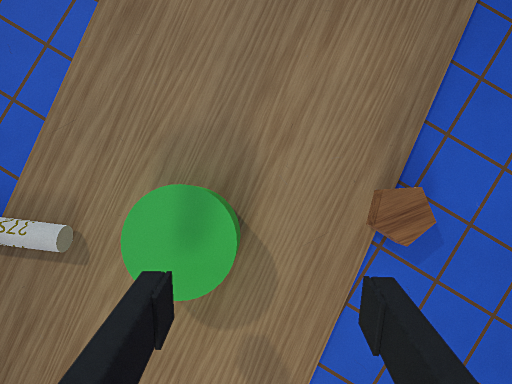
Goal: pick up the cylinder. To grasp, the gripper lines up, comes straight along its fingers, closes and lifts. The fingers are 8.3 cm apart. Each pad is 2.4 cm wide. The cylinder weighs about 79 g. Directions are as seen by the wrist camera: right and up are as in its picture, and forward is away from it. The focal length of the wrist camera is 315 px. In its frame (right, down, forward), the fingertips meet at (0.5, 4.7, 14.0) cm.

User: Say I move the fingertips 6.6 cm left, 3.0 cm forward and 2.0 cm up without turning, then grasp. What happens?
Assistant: A finger hits the cylinder on the way in.

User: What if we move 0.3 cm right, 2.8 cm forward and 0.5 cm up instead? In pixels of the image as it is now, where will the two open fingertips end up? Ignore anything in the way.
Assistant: (193, 268) and (349, 272)
